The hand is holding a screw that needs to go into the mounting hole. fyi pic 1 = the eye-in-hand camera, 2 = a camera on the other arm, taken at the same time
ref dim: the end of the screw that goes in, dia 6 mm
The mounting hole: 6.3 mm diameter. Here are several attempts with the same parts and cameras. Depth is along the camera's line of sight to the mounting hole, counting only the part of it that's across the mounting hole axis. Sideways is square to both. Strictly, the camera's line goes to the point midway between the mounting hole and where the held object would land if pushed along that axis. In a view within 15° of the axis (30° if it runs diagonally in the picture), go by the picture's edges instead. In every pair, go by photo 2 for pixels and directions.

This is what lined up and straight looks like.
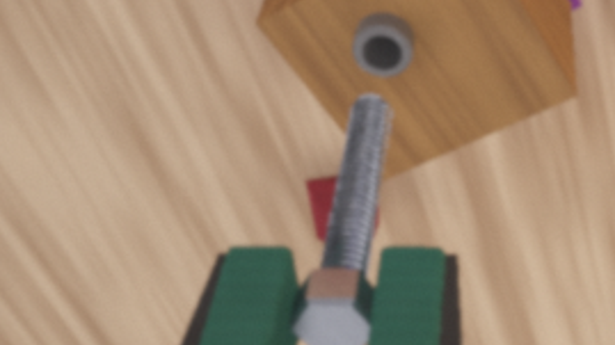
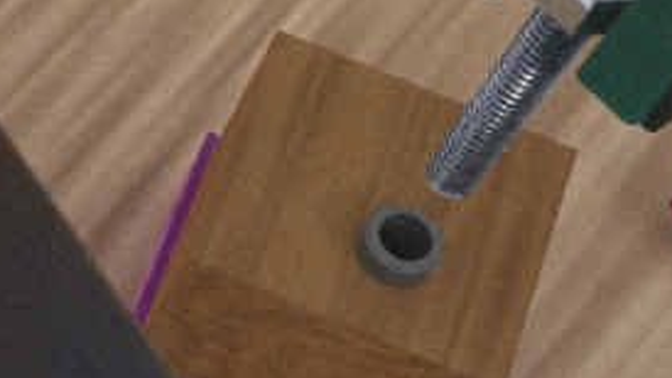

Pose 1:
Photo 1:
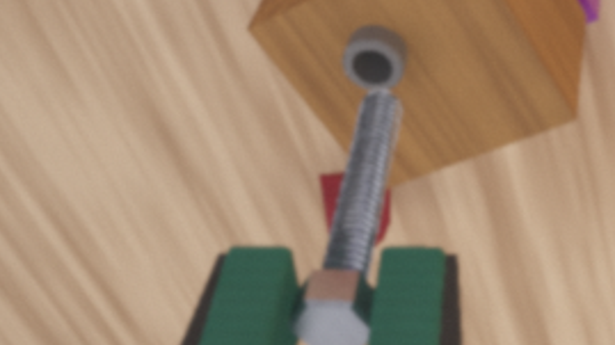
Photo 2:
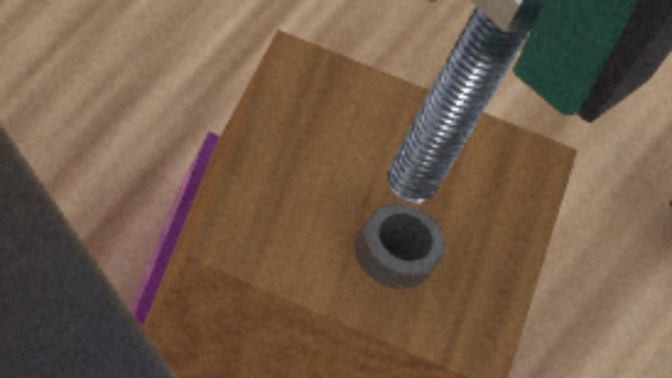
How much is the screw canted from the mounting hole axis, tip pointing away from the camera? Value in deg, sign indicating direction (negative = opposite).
0
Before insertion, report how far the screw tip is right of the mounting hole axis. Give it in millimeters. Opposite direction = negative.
-3
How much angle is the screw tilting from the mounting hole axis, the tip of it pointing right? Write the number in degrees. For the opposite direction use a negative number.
+3
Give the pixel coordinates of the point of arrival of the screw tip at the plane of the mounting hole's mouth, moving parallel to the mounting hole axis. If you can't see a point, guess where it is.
[386, 217]

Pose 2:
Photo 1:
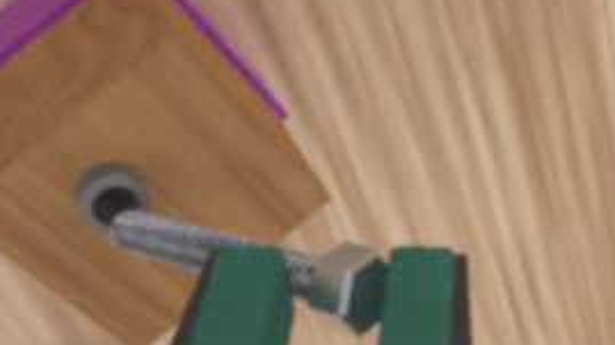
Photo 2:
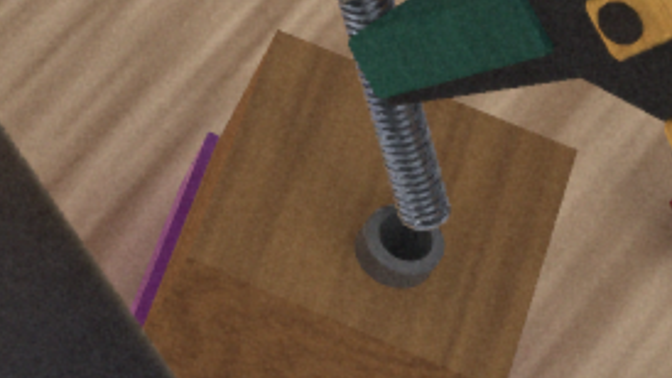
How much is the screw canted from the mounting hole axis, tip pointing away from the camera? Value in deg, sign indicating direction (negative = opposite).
0
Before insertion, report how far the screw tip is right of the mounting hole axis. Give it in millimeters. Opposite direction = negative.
0
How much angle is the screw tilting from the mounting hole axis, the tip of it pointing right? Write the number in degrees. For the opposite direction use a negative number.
+33
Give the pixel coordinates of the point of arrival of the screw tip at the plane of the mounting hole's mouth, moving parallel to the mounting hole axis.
[420, 220]

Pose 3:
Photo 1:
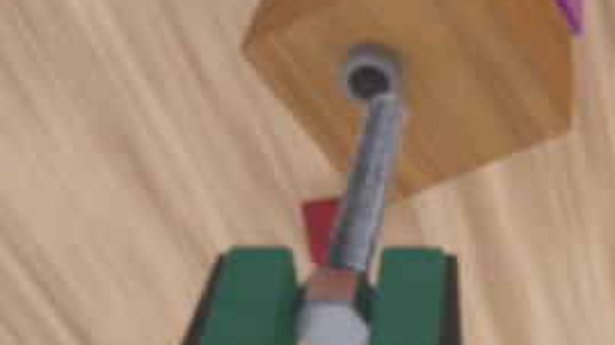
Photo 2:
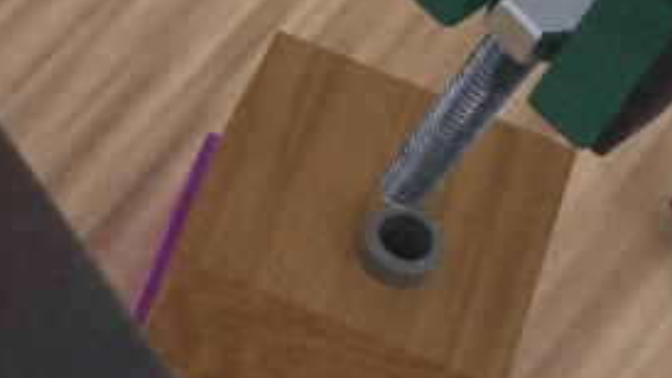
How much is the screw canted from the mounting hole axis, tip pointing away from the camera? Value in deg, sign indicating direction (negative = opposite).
0
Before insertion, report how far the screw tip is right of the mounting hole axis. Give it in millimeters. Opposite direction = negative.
-3
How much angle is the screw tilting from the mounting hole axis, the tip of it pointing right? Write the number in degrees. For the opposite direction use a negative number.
-2
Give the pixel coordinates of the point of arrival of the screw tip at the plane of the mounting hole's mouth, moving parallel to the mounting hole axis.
[383, 214]

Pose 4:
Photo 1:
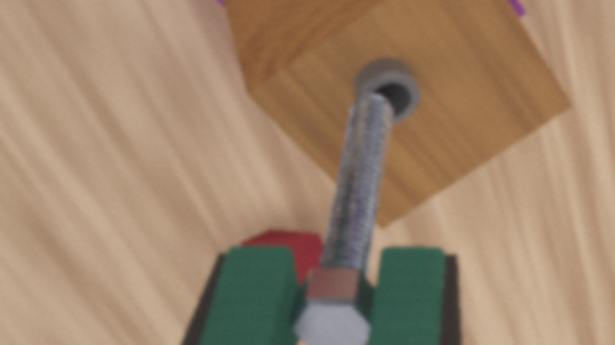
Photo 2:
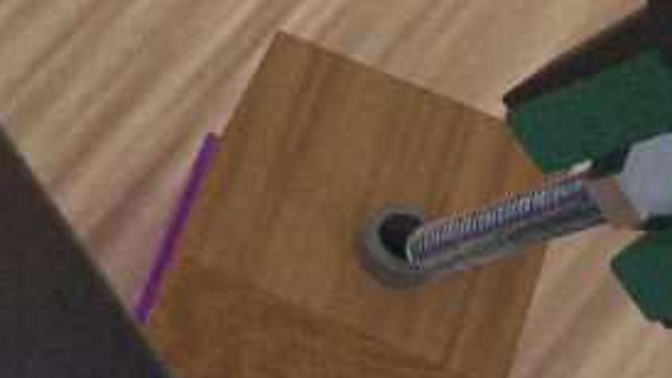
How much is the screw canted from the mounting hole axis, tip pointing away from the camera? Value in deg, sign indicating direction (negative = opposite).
+6
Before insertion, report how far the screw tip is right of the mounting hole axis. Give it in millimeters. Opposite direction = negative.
+3
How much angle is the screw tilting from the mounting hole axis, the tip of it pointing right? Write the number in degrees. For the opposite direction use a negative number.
-17
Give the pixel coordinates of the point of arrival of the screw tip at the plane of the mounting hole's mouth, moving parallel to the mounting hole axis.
[420, 261]

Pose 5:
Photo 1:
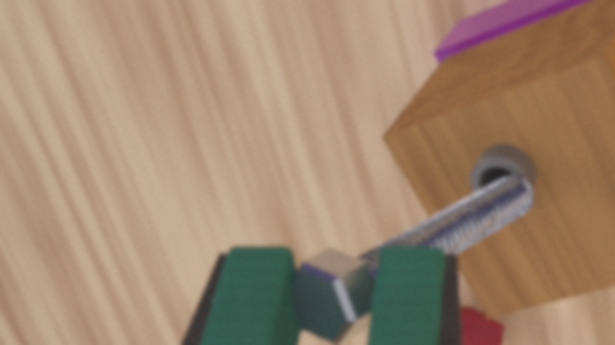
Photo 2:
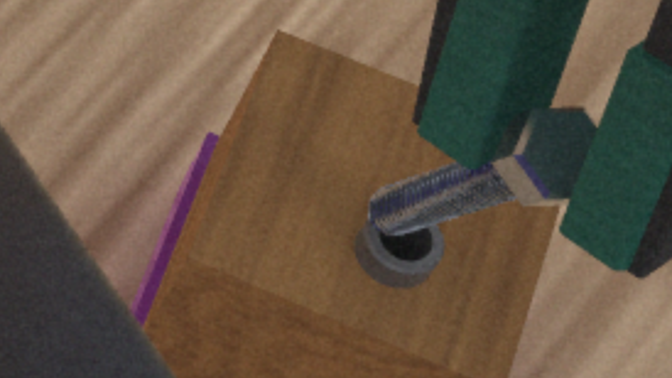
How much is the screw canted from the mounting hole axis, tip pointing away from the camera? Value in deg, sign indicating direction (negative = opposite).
+14
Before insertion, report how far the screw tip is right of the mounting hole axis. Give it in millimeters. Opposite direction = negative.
-3
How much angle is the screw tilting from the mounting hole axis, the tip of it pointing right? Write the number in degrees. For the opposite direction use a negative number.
-14
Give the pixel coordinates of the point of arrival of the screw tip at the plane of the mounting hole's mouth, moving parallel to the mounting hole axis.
[386, 216]
